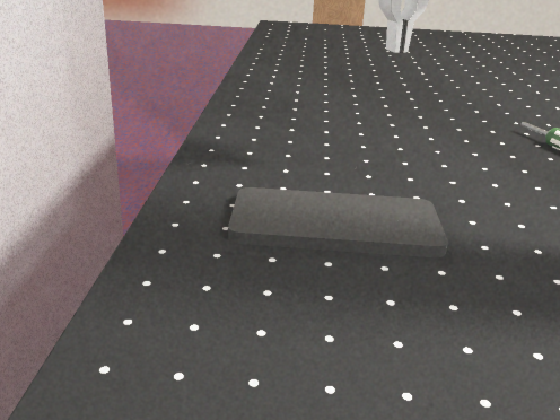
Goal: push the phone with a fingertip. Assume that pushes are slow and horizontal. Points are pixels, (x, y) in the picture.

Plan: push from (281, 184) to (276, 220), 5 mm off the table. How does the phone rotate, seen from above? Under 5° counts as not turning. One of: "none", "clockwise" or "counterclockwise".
counterclockwise

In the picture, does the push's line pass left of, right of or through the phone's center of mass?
Left of it
